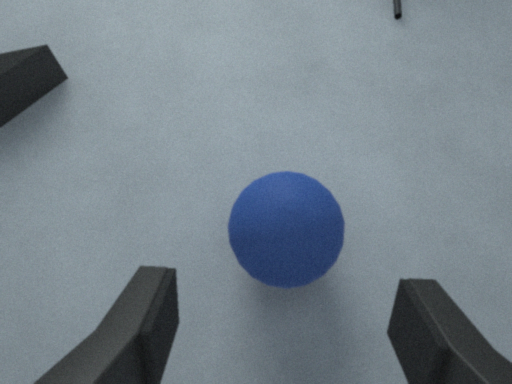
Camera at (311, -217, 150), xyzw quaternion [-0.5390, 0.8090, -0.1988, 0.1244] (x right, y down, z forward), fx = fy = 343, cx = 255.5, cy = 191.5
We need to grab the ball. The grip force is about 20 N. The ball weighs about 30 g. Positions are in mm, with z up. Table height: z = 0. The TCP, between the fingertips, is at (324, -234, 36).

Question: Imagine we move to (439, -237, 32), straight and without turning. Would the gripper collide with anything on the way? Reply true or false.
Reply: true

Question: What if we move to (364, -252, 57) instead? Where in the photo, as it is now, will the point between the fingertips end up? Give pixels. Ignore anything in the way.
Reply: (289, 150)

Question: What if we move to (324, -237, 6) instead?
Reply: (283, 311)

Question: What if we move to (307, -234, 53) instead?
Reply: (318, 351)
